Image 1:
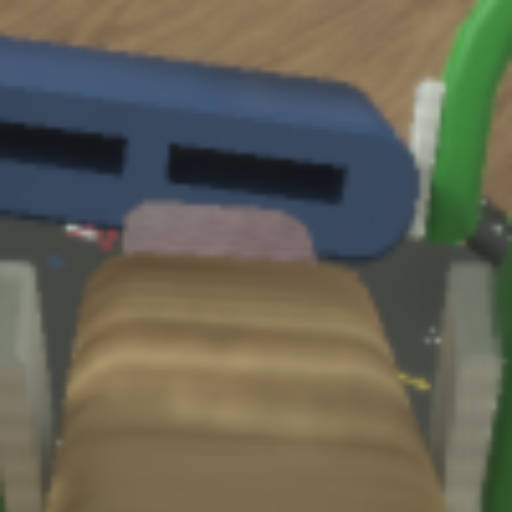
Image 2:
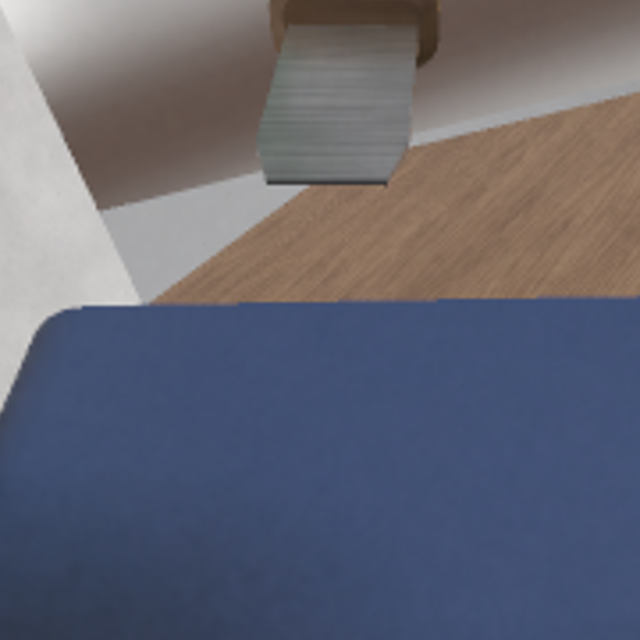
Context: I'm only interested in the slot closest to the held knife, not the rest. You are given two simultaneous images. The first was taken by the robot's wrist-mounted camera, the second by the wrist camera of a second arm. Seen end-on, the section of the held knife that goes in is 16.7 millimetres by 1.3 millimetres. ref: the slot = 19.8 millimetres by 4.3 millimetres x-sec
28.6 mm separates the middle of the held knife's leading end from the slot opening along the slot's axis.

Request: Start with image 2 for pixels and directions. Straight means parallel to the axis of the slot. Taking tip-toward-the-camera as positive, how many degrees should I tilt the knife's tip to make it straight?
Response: -4.5 degrees

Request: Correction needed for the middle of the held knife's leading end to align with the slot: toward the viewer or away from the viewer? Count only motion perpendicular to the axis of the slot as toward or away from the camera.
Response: away

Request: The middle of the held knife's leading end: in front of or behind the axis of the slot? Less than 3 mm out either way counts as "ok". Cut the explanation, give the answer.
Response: ok

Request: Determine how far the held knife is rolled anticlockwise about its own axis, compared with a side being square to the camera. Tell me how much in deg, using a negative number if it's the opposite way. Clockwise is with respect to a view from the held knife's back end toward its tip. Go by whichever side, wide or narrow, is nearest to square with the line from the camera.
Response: -12.6

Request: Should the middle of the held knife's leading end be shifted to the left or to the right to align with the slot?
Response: left

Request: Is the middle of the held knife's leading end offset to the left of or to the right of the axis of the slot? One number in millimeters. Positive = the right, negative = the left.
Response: 4.3

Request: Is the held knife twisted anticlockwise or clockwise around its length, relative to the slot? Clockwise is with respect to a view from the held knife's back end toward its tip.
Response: anticlockwise
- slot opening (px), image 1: (256, 174)
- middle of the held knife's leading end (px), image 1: (214, 208)
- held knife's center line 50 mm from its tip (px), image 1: (229, 370)
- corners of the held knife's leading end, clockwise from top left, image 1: (148, 201), (280, 210), (279, 216), (147, 207)
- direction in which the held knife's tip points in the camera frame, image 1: [0.00, -0.35, 0.93]
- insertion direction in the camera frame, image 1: [0.03, -0.28, 0.96]
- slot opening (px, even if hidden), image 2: (240, 358)
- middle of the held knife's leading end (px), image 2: (326, 182)
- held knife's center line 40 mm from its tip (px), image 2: (353, 31)
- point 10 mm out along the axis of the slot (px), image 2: (256, 290)
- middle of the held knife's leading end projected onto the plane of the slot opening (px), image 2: (290, 357)
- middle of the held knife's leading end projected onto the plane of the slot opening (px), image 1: (215, 169)
